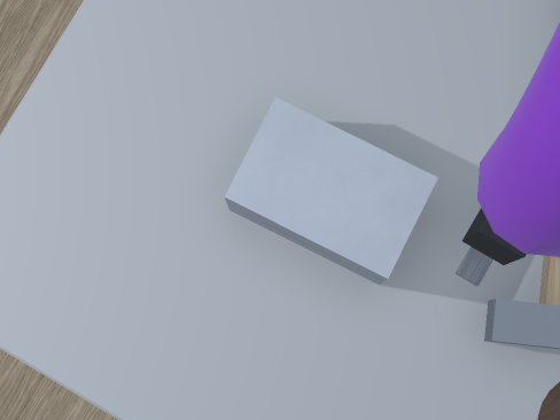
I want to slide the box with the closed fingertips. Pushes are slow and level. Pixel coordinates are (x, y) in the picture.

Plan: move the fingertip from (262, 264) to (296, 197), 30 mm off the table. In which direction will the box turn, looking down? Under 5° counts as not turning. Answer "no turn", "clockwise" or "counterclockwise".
clockwise
